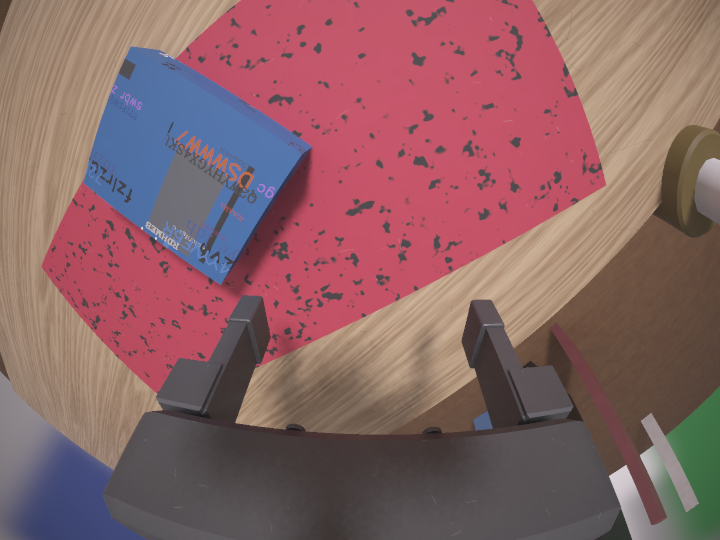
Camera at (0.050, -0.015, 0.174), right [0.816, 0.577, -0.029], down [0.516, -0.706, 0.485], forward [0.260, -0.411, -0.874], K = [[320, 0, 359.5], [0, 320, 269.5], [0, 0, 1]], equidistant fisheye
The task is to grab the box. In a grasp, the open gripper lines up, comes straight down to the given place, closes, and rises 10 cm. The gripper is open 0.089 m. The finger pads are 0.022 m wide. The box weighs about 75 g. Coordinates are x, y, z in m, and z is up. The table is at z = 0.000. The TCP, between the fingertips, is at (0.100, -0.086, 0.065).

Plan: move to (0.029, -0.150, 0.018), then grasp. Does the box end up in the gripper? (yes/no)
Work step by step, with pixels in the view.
Open fingertips: (160, 280) and (282, 284)
Their height above the table: 0.018 m
Way in: clear.
The fingers overlap it by 0.011 m from their tips.
They meet a corner or a slope.
That's too steep for friction to hold.
Answer: no
